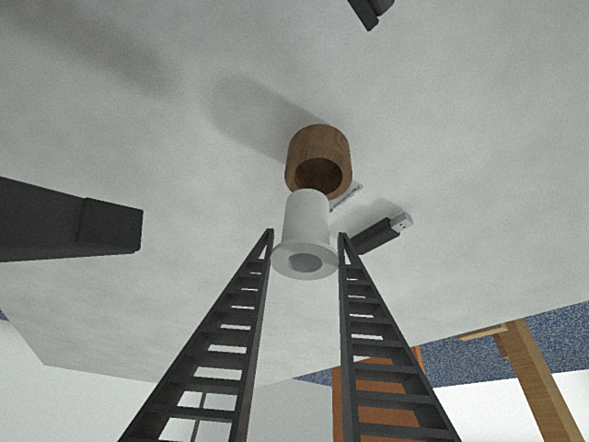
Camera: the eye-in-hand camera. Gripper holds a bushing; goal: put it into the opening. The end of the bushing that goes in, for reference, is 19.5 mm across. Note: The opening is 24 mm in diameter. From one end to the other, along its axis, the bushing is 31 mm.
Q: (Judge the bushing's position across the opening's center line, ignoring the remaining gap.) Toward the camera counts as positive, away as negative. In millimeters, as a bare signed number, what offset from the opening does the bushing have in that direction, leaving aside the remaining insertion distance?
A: -1.5

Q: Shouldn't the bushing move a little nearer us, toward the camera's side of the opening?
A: Yes

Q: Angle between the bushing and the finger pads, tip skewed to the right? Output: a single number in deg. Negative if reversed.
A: 0

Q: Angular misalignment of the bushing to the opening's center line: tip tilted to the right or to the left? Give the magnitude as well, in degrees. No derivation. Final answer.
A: 0°

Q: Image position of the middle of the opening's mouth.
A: (318,178)

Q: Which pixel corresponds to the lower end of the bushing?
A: (307,204)

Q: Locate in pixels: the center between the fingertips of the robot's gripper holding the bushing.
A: (305,233)

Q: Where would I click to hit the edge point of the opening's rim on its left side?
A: (293,177)

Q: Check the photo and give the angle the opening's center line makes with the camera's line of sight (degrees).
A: 40°

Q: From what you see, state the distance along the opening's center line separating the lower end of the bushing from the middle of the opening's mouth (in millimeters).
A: 17.1 mm

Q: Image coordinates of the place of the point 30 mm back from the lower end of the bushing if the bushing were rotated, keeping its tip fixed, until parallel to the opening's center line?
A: (304,260)

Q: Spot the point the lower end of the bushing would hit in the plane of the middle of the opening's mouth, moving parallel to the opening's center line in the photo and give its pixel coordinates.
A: (308,180)
